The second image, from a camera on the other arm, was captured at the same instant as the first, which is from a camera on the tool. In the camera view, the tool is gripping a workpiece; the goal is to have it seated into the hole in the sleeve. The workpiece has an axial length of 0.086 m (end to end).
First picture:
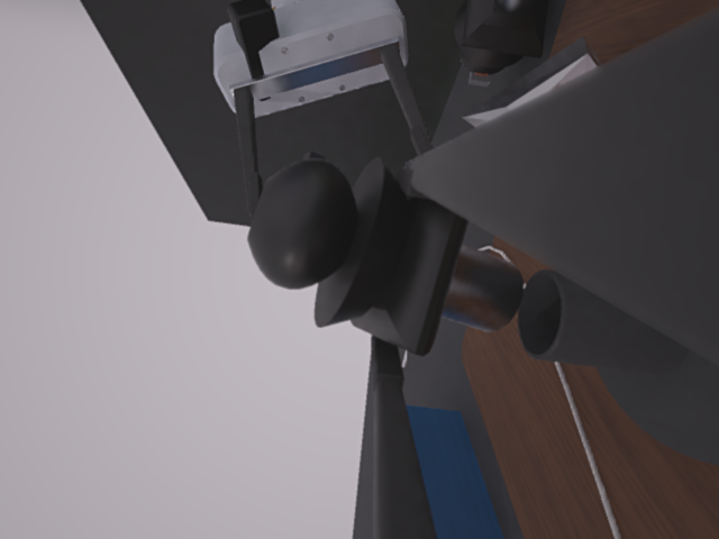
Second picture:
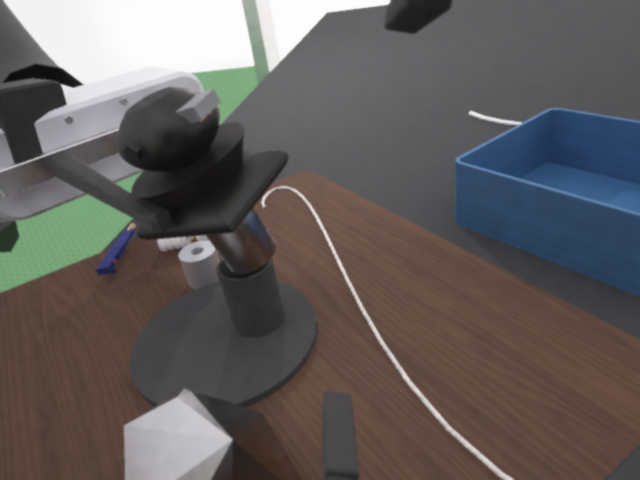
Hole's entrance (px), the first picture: (538, 313)
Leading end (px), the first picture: (498, 297)
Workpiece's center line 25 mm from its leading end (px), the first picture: (436, 275)
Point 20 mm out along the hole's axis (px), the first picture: (477, 305)
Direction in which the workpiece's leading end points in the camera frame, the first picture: [0.91, 0.31, 0.25]
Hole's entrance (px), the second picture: (244, 263)
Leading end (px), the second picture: (253, 256)
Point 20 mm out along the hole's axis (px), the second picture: (235, 230)
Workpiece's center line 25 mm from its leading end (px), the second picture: (227, 217)
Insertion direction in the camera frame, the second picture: [0.14, 0.84, 0.53]
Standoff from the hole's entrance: 8.9 mm
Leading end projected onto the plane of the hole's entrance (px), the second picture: (257, 271)
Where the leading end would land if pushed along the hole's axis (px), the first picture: (522, 300)
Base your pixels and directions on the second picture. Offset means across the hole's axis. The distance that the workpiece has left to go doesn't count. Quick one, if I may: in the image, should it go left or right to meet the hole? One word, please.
left
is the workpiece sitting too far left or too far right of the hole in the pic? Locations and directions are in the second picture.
too far right
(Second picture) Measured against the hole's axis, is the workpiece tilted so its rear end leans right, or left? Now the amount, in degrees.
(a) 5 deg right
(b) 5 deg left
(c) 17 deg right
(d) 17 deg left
d
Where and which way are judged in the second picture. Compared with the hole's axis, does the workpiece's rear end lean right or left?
Left
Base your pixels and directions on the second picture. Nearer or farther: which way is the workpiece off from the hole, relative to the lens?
Nearer
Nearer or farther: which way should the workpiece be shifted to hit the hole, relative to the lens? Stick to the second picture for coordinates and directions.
Farther
